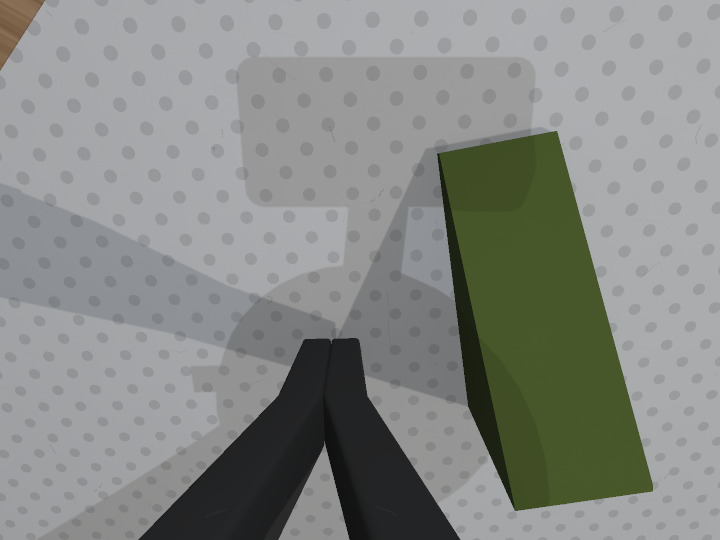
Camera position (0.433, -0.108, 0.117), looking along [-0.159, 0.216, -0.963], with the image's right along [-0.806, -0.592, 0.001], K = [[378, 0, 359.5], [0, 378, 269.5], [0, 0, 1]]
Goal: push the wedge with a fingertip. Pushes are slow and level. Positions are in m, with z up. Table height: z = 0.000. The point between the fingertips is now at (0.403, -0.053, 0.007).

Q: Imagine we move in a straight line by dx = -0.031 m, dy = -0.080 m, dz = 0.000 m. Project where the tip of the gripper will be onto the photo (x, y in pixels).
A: (576, 218)

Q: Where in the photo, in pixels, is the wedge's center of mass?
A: (527, 338)

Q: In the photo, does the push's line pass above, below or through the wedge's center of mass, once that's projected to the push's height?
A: Above it

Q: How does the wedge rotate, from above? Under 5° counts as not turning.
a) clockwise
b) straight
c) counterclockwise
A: a
